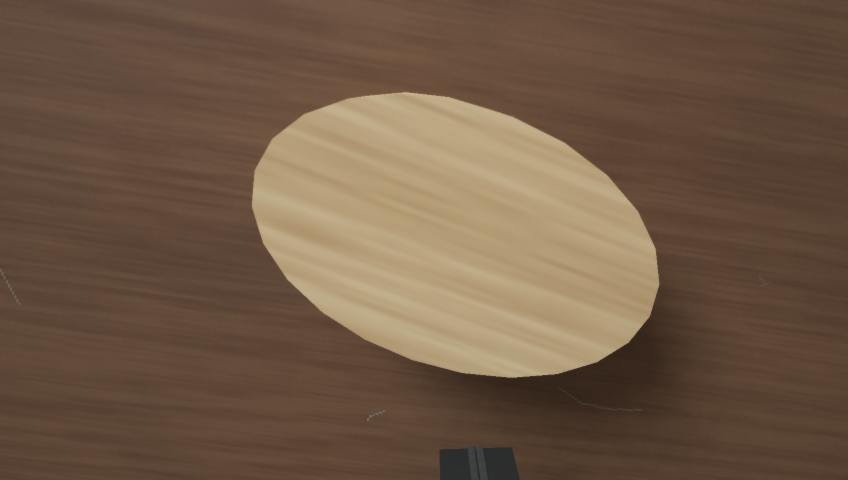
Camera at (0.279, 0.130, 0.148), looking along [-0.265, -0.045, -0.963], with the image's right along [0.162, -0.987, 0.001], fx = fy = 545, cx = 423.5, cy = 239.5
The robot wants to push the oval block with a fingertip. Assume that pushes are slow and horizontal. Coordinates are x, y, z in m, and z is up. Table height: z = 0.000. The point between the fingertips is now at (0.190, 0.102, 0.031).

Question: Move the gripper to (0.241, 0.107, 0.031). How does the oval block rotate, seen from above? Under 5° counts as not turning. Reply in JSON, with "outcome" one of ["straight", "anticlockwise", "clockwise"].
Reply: {"outcome": "anticlockwise"}

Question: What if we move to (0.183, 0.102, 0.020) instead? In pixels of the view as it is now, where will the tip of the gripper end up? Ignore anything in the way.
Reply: (466, 463)
